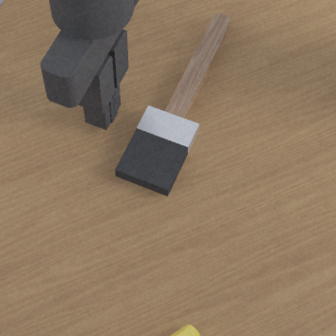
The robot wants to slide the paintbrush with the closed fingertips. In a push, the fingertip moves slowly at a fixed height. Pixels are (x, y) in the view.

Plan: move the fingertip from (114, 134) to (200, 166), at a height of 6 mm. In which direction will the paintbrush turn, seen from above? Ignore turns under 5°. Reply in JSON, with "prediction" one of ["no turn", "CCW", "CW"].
{"prediction": "CCW"}
